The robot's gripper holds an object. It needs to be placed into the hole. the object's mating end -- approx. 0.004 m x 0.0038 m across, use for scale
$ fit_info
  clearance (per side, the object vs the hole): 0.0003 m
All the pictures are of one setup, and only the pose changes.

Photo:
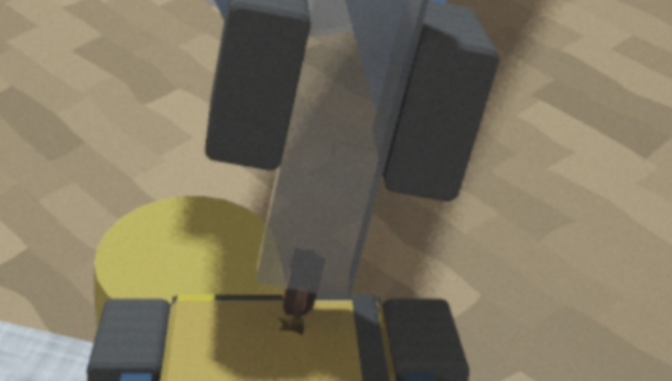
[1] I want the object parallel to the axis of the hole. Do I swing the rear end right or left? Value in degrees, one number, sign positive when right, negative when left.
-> -11

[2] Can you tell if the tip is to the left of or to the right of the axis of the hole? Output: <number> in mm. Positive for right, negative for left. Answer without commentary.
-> 0

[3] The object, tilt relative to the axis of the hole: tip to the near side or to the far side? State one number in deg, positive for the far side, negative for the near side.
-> -1

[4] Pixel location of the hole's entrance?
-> [294, 324]

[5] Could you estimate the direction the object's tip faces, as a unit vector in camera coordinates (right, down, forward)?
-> [-0.19, 0.85, 0.49]

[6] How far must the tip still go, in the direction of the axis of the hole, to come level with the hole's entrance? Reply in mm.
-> 1 mm

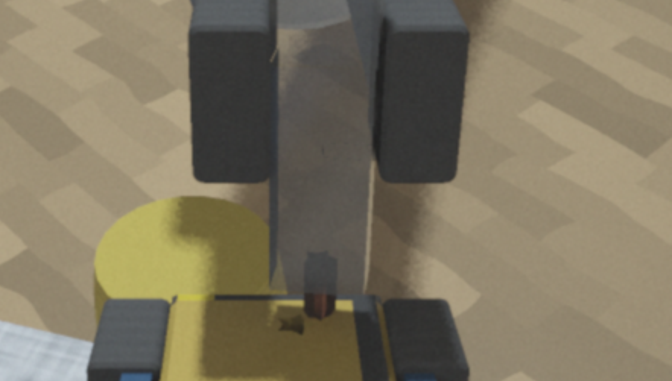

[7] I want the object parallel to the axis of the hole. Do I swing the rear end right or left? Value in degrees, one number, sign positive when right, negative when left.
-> 0

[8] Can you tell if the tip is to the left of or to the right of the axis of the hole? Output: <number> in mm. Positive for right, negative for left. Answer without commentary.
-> 3

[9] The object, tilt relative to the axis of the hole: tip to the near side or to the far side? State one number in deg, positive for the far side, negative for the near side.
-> 0

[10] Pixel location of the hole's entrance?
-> [294, 324]

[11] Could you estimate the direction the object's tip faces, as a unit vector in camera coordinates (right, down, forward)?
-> [0.00, 0.86, 0.51]

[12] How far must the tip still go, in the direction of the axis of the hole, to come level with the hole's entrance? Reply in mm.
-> 0 mm

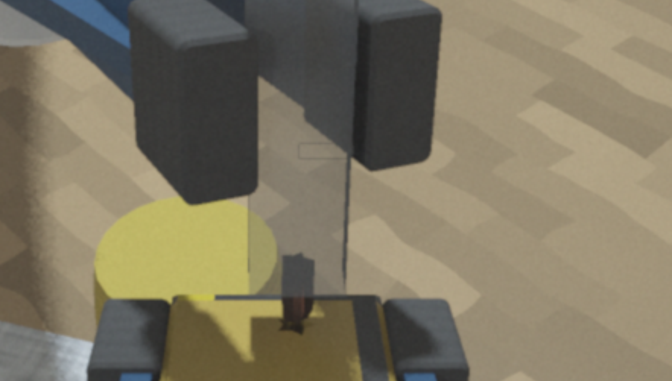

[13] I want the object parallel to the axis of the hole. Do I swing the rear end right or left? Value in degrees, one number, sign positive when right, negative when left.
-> 0

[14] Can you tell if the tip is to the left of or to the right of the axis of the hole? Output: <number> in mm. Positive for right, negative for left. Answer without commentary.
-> 0

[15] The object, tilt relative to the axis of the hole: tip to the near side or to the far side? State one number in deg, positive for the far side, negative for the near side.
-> 0

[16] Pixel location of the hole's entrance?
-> [294, 324]

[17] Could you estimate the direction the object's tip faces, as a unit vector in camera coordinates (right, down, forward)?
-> [0.00, 0.86, 0.51]

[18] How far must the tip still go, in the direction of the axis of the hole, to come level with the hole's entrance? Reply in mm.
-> 1 mm

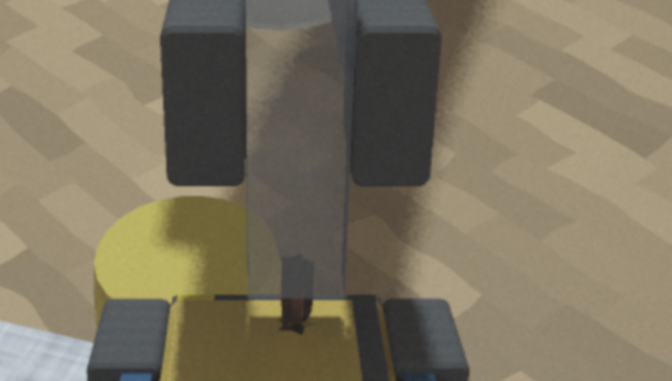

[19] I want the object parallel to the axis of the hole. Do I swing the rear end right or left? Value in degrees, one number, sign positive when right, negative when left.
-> 0

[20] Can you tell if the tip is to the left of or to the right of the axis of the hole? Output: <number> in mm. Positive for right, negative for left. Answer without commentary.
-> 0

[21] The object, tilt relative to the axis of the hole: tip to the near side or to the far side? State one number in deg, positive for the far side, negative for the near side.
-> 0

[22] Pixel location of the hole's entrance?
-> [294, 324]

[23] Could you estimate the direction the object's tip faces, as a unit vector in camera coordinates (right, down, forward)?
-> [0.00, 0.86, 0.51]

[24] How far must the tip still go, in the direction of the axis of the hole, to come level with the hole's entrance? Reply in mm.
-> 1 mm

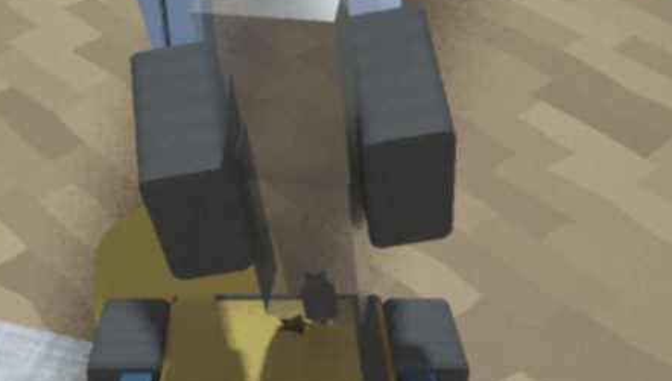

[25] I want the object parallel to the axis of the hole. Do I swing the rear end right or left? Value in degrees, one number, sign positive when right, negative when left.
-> 6

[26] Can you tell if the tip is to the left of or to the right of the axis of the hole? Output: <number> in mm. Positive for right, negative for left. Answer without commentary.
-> 3

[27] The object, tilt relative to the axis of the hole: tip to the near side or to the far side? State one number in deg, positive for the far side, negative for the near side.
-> 30

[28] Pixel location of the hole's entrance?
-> [294, 324]

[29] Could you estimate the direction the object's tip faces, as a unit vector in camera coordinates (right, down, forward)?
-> [0.12, 0.49, 0.86]

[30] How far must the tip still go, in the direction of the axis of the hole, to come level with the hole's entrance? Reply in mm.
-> 1 mm

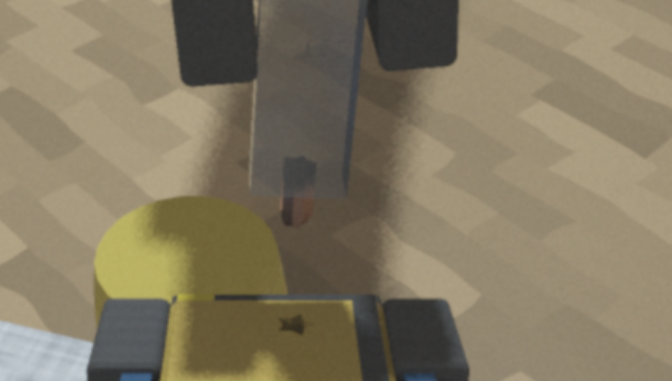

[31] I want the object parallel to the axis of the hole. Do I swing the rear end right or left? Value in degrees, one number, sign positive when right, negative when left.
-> -3

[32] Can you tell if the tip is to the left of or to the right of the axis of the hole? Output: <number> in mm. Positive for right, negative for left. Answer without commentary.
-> 0

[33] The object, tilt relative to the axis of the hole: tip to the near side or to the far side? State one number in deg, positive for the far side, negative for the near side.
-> 0

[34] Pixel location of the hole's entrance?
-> [294, 324]

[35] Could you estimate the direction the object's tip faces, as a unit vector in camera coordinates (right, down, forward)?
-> [-0.06, 0.86, 0.50]

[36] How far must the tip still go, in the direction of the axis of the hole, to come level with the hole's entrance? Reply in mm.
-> 11 mm

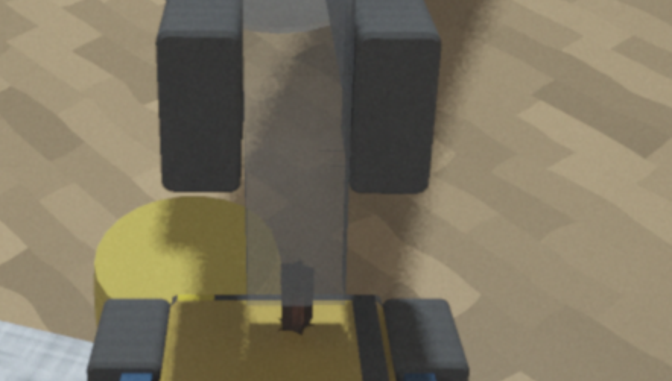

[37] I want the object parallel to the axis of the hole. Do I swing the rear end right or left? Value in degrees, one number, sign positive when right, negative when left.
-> 1

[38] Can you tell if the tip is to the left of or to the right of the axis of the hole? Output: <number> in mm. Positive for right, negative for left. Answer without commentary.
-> 0

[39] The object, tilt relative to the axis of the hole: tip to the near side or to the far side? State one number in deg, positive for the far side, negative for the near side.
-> 0

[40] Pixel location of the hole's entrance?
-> [294, 324]

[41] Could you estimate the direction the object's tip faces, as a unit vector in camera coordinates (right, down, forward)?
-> [0.01, 0.86, 0.51]

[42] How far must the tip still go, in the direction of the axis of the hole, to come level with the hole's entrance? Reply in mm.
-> 1 mm

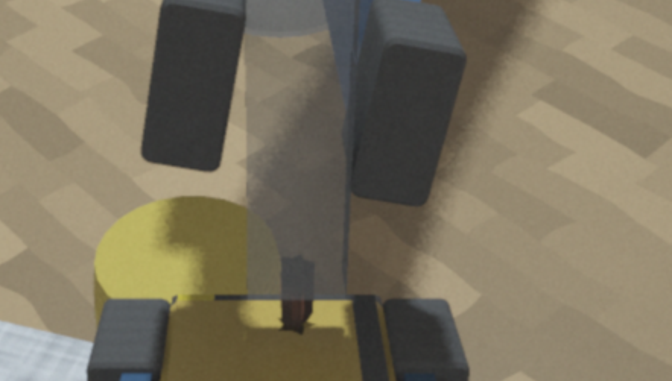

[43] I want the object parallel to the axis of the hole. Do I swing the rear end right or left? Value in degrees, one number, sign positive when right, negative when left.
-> 0

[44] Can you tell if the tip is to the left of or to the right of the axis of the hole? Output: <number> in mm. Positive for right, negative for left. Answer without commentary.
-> 0

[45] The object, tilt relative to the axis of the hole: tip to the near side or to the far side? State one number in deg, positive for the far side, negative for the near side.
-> 0

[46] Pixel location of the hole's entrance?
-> [294, 324]

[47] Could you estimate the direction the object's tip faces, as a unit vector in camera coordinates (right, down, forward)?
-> [0.00, 0.86, 0.51]

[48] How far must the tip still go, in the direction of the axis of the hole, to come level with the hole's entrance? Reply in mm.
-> 2 mm
